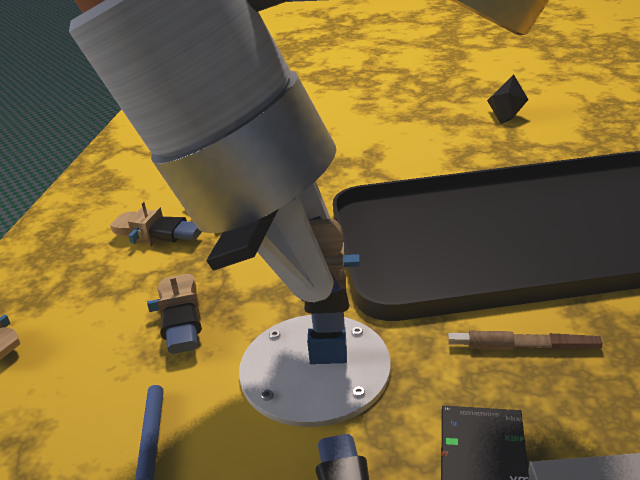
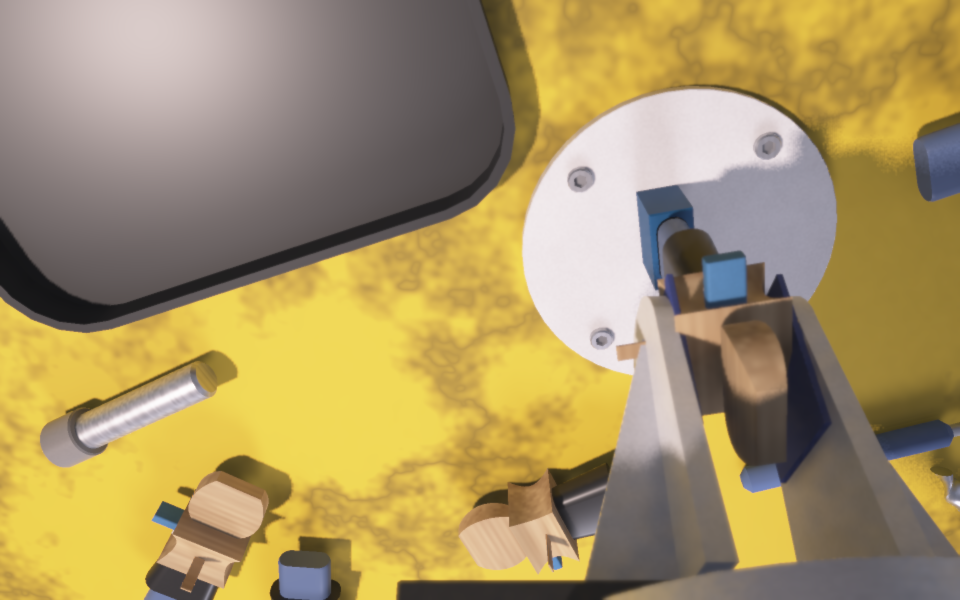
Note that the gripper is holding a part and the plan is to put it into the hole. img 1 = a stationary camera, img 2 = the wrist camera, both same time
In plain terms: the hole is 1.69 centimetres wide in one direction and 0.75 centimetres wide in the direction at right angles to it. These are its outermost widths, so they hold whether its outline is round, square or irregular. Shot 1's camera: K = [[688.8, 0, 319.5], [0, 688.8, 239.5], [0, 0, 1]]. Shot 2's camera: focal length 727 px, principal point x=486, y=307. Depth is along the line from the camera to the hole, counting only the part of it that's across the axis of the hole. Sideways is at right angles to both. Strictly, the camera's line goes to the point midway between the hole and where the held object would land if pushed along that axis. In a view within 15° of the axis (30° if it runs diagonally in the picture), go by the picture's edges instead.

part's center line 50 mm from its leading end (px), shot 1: x=320, y=247
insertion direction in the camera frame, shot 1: [0.08, 0.83, 0.55]
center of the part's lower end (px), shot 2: x=674, y=250
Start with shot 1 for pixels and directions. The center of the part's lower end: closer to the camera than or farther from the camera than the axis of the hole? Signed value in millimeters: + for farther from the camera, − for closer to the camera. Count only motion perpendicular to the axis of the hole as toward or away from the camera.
0
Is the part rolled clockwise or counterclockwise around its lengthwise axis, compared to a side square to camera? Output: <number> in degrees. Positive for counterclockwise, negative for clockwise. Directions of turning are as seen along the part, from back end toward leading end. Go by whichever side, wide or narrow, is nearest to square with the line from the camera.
-5
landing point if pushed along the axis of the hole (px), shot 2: x=670, y=245
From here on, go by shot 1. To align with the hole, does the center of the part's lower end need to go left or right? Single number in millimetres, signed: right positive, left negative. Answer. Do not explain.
-2
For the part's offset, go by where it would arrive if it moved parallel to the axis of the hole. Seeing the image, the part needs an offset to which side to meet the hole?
The left
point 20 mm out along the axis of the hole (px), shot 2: x=695, y=289
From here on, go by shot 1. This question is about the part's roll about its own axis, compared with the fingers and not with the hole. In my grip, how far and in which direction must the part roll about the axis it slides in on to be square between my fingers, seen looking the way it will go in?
11° clockwise
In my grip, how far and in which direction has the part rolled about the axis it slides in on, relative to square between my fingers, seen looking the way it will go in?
11° counterclockwise
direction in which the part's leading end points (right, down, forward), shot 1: [0.08, 0.83, 0.55]
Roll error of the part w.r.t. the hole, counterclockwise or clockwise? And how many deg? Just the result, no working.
0 degrees
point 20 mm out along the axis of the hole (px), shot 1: x=323, y=303
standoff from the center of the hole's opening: 3 mm
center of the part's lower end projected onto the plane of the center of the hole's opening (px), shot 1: x=329, y=332
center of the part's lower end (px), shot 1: x=328, y=328
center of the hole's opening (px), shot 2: x=673, y=250
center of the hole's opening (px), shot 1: x=326, y=333
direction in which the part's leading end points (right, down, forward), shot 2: [0.00, -0.48, 0.88]
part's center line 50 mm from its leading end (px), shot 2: x=741, y=373
